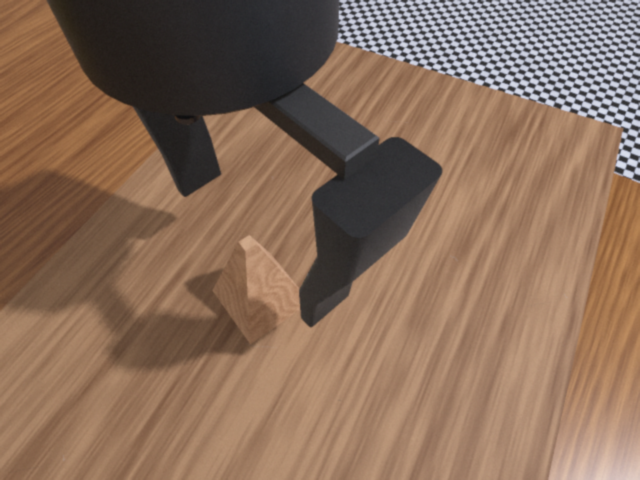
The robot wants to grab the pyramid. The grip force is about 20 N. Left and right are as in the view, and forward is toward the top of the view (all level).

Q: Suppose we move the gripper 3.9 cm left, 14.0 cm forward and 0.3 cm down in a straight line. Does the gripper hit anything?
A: No
